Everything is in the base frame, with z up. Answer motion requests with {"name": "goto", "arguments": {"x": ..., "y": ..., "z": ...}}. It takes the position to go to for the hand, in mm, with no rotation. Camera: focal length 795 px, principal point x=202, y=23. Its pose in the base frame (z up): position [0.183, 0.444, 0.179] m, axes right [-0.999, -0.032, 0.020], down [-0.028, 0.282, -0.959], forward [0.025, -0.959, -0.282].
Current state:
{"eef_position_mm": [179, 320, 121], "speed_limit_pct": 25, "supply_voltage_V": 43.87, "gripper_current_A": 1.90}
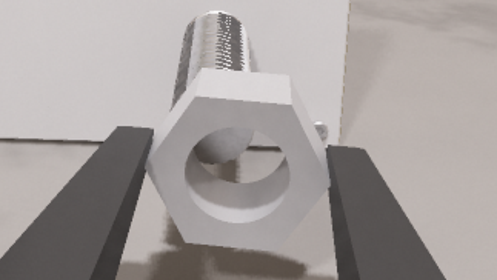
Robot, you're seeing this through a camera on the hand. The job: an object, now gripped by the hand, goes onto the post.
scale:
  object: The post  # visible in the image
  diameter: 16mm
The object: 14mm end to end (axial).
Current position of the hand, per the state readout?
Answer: [179, 320, 121]

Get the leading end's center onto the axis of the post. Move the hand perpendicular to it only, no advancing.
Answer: {"name": "goto", "arguments": {"x": 184, "y": 320, "z": 121}}

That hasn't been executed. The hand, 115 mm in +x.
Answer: {"name": "goto", "arguments": {"x": 294, "y": 320, "z": 121}}
